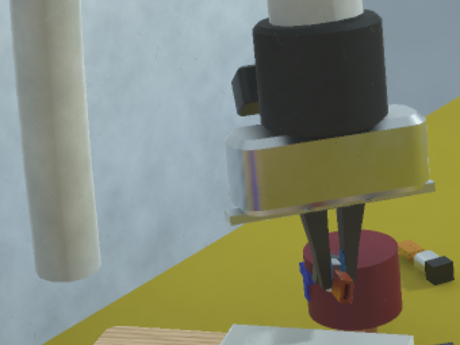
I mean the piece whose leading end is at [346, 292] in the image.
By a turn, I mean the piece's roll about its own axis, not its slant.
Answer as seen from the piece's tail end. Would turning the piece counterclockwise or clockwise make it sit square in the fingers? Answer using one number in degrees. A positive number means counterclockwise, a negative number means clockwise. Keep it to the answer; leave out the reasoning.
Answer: -12.3
